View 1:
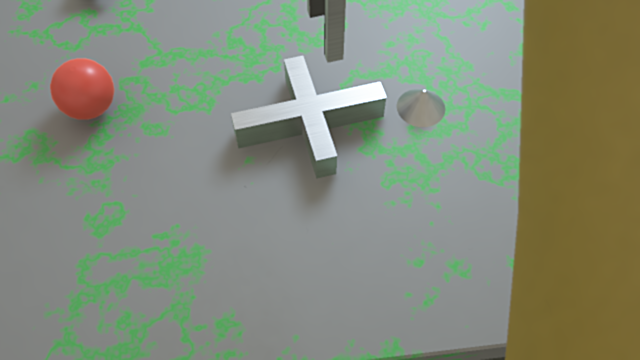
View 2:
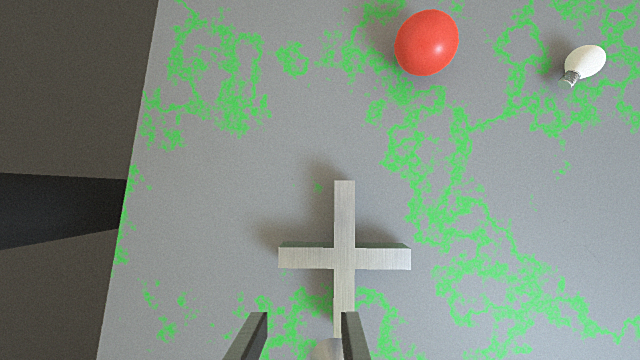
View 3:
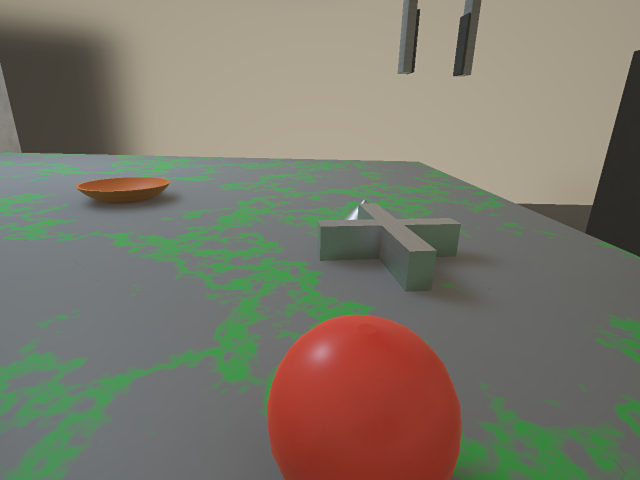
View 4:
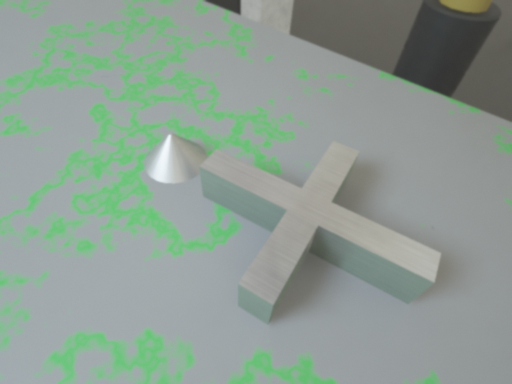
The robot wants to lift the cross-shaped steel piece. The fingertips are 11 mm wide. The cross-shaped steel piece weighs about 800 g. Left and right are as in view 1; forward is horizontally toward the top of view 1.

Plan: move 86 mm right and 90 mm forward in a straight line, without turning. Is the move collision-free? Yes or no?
Yes
